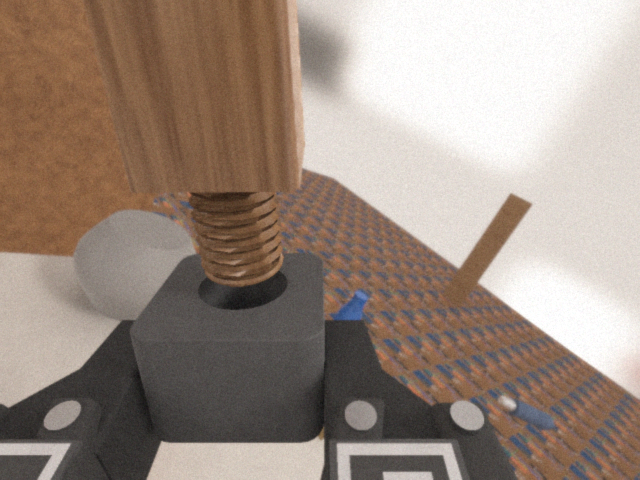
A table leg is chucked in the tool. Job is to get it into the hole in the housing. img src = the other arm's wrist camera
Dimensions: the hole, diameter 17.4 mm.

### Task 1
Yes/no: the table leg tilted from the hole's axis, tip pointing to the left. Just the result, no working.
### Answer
No
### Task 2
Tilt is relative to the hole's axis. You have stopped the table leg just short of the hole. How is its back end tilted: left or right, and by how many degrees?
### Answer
Left, 2°
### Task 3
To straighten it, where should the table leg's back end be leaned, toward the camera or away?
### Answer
It should be leaned away from the camera.
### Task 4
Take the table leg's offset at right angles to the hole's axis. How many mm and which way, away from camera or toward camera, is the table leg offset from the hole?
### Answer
2 mm away from the camera.
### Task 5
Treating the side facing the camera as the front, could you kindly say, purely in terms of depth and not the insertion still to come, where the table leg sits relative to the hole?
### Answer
Behind it
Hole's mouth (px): (243, 284)
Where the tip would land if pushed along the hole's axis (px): (245, 279)
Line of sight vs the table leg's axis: 57°
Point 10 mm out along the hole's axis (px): (239, 238)
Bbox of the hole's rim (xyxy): [198, 264, 287, 309]
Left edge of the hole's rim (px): (198, 289)
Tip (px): (244, 264)
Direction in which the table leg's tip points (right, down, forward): [0.01, 0.86, 0.51]
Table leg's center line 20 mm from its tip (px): (230, 167)
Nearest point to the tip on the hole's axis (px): (242, 268)
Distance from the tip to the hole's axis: 2 mm
